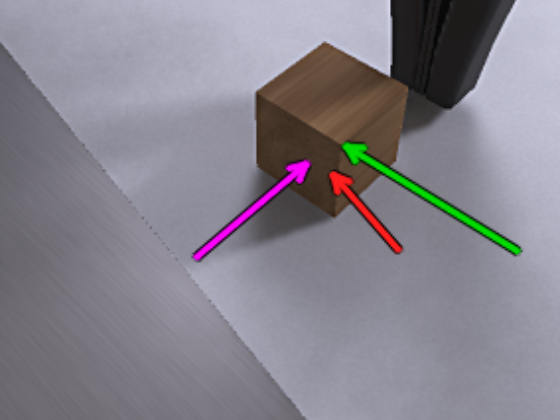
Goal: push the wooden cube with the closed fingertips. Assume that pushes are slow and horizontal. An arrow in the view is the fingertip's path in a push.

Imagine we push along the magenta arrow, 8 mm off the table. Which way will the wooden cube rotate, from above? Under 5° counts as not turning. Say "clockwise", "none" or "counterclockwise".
none
